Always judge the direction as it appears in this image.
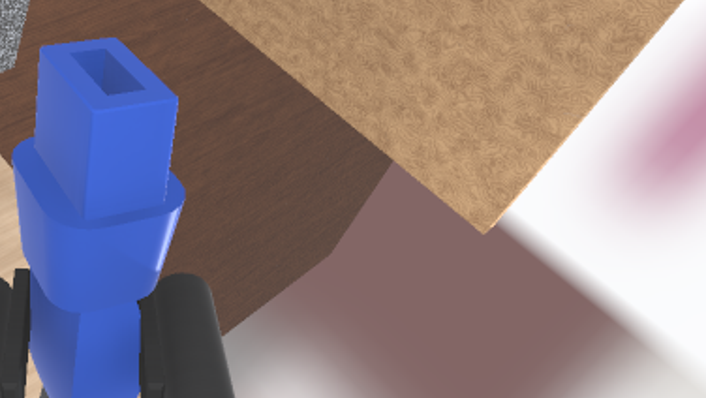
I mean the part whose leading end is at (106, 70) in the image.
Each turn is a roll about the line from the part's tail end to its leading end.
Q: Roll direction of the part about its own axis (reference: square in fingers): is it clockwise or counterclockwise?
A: counterclockwise
